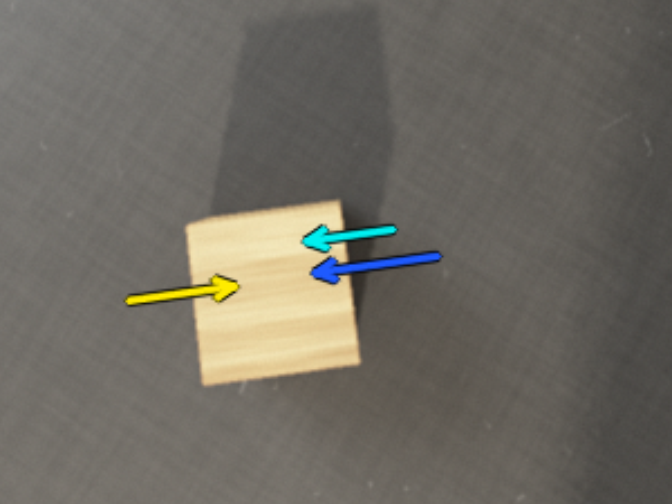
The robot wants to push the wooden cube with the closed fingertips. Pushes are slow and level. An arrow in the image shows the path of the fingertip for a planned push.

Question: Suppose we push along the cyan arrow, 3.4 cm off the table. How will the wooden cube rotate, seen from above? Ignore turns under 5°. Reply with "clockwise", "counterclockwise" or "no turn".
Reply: counterclockwise
